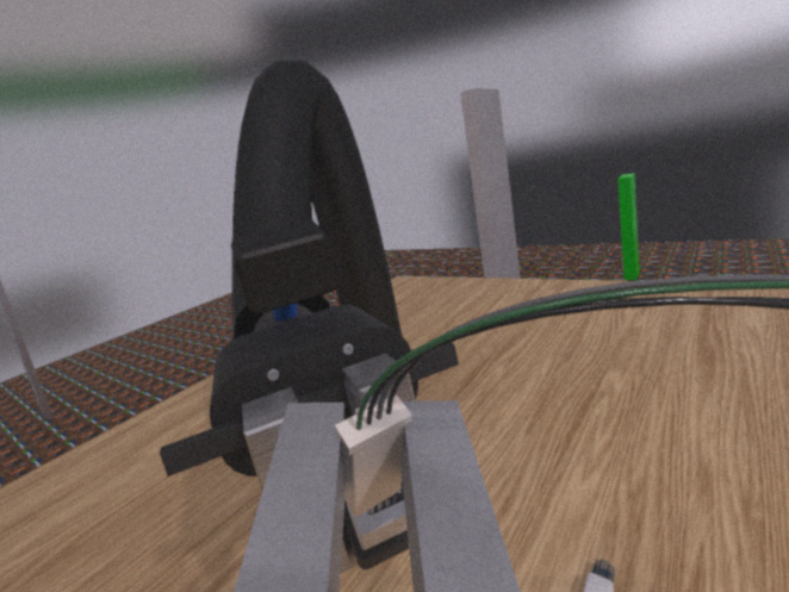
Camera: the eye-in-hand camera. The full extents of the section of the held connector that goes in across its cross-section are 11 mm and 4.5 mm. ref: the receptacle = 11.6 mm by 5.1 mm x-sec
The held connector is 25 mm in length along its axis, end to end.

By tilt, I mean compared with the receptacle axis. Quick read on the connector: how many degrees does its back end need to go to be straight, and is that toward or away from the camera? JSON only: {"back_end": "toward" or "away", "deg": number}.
{"back_end": "toward", "deg": 7.0}
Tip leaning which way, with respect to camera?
Toward the camera.
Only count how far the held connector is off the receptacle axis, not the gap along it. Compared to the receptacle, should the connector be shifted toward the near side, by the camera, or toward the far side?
Toward the far side, 4.0 mm.
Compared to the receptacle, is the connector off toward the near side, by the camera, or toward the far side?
Toward the near side, 4.0 mm.
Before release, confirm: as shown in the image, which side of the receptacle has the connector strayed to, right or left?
Left
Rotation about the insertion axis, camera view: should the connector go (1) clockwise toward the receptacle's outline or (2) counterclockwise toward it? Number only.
1
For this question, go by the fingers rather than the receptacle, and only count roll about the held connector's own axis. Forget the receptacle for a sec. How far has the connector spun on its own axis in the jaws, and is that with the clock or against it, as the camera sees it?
30.0 degrees against the clock
